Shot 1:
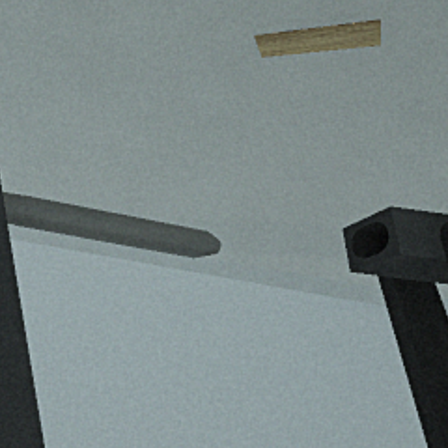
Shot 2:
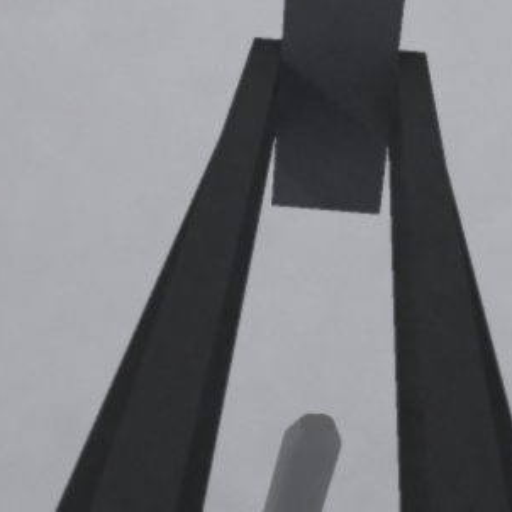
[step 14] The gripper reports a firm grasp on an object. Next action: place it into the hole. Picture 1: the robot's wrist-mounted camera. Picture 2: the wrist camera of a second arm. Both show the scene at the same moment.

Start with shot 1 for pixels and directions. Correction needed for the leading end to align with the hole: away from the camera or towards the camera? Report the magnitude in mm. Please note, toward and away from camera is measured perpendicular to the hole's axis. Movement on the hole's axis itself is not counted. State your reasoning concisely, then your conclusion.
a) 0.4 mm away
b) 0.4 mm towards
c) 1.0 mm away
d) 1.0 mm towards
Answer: Shot 1: leading end at (213, 247), hole at (369, 240)
Shot 2: leading end at (317, 422), hole at (327, 185)
Let g be the gap along the axis, d the offset away from shot 1's camera, and s the offset downward in shot 1
s ≈ 6.9 mm
In shot 1 it looks 31.8 mm out along the axis: 0.76 g + 0.65 d - 0.02 s = 31.8
In shot 2 it looks 39.0 mm out along the axis: 0.82 g - 0.23 d + 0.52 s = 39.0
Solving: g = 42.9 mm, d = -1.0 mm
So: c
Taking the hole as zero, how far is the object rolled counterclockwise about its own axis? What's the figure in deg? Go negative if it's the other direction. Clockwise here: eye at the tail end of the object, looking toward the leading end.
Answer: -10
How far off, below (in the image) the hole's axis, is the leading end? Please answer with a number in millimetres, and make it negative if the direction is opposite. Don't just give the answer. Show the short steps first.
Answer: Leading end at (213, 247), hole at (369, 240)
Gap along the axis ≈ 43.0 mm
Pushed straight in, it lands at (368, 266)
Its miss has a component of 26.3 px down in the image
Scale that way ≈ 3.79 px/mm
Offset = 26.3 / 3.79 = 6.9 mm
So: +6.9
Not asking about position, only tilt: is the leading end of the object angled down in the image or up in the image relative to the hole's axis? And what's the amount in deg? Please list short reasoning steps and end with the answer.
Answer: Leading end at (213, 247)
50 mm back along its center line: (29, 212)
If it were straight, that would be at (22, 223)
The difference has a component of 12.1 px up in the image
At about 4.1 px/mm, that's 12.1 / 4.1 = 3.0 mm
Its tail end leans asin(3.0 / 50) = 3° that way, so its leading end points down in the image
So: 3° down
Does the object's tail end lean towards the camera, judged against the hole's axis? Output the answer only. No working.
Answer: yes
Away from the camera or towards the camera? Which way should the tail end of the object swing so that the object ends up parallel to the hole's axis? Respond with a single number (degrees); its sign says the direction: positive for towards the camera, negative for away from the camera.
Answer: -7
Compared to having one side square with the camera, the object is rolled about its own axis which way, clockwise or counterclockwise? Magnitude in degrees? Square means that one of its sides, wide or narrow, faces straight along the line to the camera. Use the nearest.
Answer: 15° counterclockwise
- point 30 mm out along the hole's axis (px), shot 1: (262, 226)
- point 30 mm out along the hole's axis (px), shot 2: (314, 333)
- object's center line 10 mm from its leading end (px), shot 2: (305, 464)
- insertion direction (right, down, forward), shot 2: [0.09, -0.90, -0.43]
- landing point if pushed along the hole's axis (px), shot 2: (337, 212)
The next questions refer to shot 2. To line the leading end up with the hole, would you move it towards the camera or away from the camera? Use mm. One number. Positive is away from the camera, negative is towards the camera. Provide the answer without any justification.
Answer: +6.7
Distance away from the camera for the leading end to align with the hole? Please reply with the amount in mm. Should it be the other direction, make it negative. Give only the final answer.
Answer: +6.7
